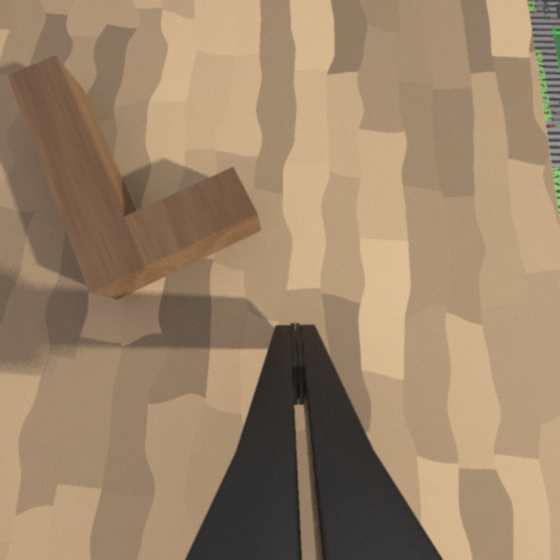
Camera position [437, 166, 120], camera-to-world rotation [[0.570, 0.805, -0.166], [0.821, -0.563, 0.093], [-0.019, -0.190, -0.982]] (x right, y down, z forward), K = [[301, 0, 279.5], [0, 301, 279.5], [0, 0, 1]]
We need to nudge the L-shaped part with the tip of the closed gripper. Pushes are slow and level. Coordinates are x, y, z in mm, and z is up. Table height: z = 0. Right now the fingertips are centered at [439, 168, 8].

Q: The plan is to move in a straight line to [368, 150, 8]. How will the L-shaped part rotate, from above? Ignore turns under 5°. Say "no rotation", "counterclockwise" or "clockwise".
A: no rotation

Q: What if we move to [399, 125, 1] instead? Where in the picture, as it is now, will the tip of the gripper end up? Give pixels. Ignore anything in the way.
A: [147, 318]

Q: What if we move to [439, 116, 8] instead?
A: [172, 427]

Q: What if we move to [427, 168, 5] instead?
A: [276, 313]
